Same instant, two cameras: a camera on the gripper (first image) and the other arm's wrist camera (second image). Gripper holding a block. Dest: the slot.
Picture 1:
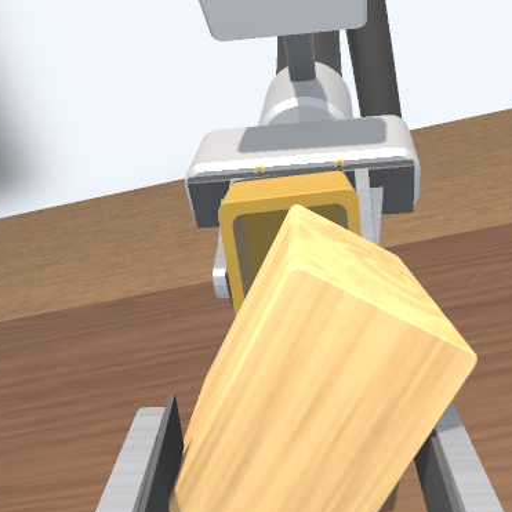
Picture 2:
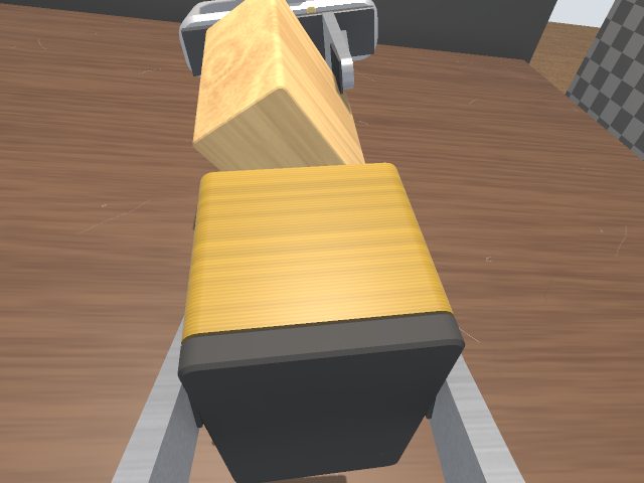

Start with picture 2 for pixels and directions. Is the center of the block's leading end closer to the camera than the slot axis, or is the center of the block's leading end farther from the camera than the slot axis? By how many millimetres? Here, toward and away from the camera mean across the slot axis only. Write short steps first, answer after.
Picture 2: leading end at [294, 178], slot at [302, 267]
Picture 1: leading end at [299, 323], slot at [299, 300]
Let g be the gap along the axis, d the offset away from picture 2's camera, and s the offset to the right in picture 2
s ≈ 0.5 mm
In picture 2 it looks 27.4 mm out along the axis: 0.78 g - 0.62 d = 27.4
In picture 1 it looks 6.1 mm out along the axis: 0.36 g + 0.93 d - 0.01 s = 6.1
Solving: g = 30.9 mm, d = -5.4 mm
=> 5.4 mm closer
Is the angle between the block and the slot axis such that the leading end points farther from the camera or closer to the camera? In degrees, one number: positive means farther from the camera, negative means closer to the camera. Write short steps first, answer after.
Leading end at [294, 178]
50 mm back along its center line: [284, 88]
If it were straight, that would be at [284, 97]
The difference has a component of 9.0 px closer to the camera
At about 2.44 px/mm, that's 9.0 / 2.44 = 3.7 mm
Its tail end leans asin(3.7 / 50) = 4° that way, so its leading end points farther from the camera
=> 4
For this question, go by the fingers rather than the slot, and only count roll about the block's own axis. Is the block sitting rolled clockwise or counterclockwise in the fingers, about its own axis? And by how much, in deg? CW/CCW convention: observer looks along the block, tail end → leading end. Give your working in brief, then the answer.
Across its leading end, its midline runs from [255, 200] to [336, 155]
Square in the fingers, that would run from [244, 184] to [343, 172]
So it's rolled about 28° clockwise
=> 28° clockwise
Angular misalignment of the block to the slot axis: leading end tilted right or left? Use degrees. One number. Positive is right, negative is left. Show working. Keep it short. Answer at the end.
Leading end at [294, 178]
50 mm back along its center line: [284, 88]
If it were straight, that would be at [284, 97]
The difference has a component of 1.3 px right
At about 2.6 px/mm, that's 1.3 / 2.6 = 0.5 mm
Its tail end leans asin(0.5 / 50) = 1° that way, so its leading end points left
=> -1
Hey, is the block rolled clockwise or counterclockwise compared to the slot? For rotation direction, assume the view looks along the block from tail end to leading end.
clockwise
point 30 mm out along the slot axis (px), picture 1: [301, 340]
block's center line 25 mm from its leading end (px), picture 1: [299, 360]
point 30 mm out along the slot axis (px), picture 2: [294, 193]
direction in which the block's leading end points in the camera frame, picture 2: [0.11, 0.78, -0.61]
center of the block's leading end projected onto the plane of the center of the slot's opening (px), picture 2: [303, 254]
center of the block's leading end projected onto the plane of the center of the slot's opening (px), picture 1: [297, 285]
